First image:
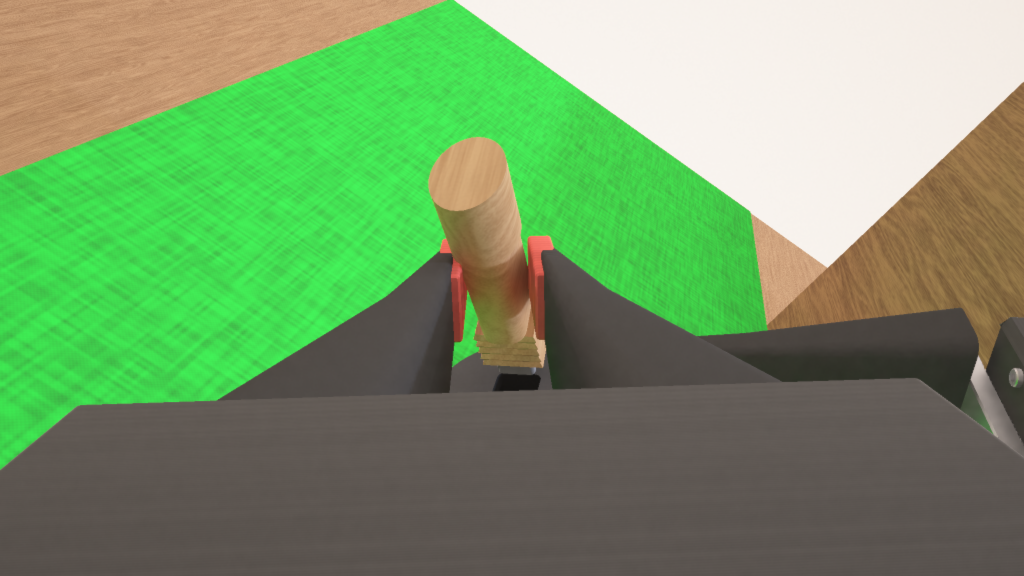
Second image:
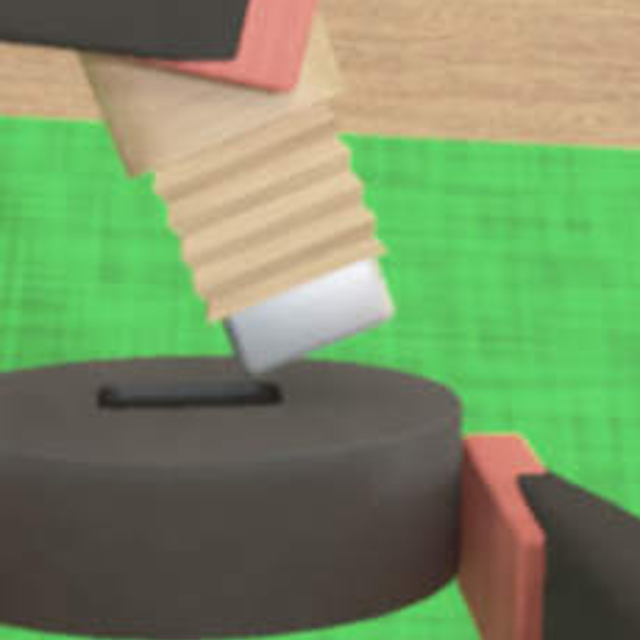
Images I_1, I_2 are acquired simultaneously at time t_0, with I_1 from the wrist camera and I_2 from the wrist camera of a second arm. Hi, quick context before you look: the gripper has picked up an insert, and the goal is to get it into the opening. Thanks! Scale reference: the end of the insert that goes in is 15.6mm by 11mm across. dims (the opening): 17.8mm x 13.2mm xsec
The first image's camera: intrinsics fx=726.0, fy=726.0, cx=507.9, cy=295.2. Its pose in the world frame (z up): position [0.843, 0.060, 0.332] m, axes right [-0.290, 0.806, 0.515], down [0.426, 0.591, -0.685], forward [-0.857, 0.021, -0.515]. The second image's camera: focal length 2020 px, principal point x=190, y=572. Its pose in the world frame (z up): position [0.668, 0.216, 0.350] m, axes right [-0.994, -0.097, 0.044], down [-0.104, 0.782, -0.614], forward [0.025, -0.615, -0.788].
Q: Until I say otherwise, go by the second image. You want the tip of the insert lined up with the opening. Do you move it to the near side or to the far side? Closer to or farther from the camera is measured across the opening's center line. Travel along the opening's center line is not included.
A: near side

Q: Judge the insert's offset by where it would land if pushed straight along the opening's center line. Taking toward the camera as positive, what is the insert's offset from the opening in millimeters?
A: -0.7 mm

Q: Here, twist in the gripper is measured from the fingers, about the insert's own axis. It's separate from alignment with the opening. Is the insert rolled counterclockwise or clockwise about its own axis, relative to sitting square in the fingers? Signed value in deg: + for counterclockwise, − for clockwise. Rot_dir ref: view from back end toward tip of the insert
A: -12

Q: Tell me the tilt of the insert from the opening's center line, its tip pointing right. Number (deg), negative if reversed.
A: 21
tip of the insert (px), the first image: x=521, y=352
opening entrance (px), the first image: x=514, y=392
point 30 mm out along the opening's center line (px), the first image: x=504, y=304
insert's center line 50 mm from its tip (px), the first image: x=488, y=242
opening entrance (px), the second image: x=189, y=395
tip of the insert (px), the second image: x=316, y=340
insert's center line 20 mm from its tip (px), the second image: x=240, y=144
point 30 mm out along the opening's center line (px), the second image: x=183, y=76
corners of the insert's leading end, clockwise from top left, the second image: x=243, y=361, x=383, y=304, x=395, y=318, x=247, y=378
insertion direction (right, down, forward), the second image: [0.02, 0.96, 0.27]
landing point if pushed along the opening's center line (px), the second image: x=317, y=392
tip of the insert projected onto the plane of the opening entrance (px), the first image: x=522, y=366
